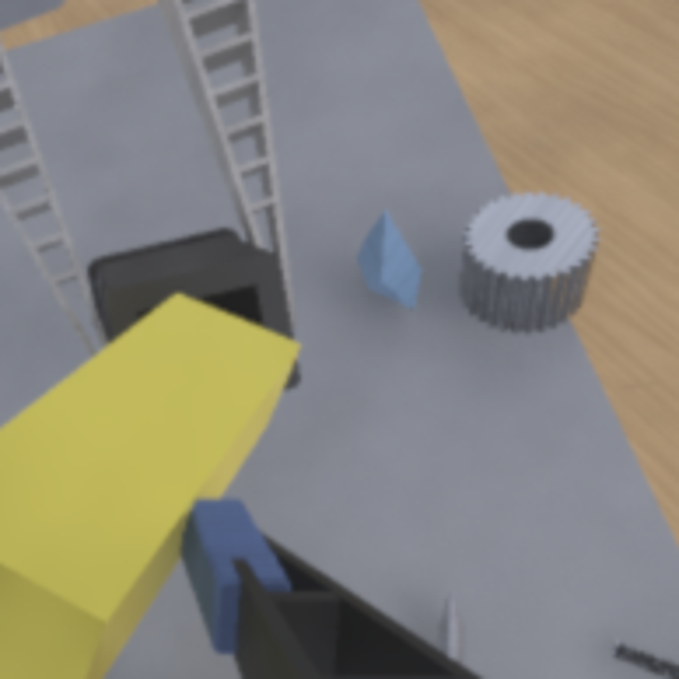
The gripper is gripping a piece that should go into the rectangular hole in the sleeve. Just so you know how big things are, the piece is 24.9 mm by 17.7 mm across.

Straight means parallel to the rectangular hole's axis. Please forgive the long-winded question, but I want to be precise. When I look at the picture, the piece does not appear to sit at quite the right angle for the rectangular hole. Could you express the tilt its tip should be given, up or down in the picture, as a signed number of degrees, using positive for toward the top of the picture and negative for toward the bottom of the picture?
-7°
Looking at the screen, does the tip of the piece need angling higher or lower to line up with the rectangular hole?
Lower
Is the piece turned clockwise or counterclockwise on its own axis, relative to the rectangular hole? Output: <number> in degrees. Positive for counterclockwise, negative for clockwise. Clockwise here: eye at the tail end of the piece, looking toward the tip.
-30
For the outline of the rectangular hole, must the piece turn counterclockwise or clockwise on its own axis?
Counterclockwise
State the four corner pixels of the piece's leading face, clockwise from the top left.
[177, 293], [301, 344], [267, 425], [150, 372]
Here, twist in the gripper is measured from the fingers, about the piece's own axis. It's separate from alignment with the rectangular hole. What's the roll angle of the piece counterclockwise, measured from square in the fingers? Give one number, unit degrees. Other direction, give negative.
-15
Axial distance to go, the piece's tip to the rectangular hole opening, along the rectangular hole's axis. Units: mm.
Hard to tell from this far: probably 2 to 21 mm. A closer look would settle it.
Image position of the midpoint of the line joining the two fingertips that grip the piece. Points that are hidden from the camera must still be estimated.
[46, 529]
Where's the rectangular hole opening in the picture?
[204, 339]
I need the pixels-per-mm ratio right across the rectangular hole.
4.7
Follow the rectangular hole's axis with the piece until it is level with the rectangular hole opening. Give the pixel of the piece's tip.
[204, 339]
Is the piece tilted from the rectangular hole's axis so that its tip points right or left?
Right
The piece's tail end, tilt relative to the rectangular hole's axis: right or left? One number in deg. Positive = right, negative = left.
-27
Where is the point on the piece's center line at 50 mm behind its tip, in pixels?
[121, 470]
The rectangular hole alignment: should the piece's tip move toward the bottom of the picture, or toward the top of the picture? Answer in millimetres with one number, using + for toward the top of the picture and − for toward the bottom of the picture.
0.0
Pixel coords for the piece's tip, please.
[222, 359]
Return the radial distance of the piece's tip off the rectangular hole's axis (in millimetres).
0.1 mm
